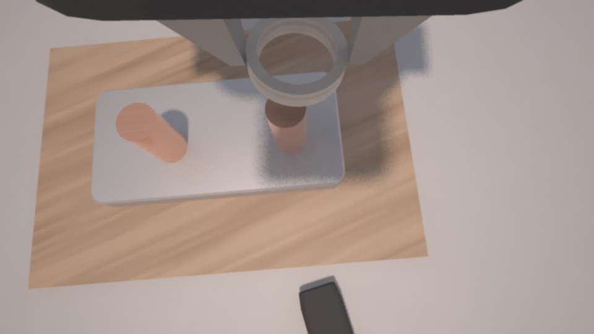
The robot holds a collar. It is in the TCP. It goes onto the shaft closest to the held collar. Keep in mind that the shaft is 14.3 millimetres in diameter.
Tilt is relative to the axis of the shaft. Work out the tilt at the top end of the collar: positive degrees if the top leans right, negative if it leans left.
+6°

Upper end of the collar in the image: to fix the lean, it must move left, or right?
left

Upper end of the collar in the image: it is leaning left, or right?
right

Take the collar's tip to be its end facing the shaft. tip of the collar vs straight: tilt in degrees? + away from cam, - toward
-5°

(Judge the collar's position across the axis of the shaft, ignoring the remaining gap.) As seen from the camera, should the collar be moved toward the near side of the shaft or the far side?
near

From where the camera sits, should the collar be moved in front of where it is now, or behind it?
in front

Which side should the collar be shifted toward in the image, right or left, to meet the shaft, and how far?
Left, 5.2 mm
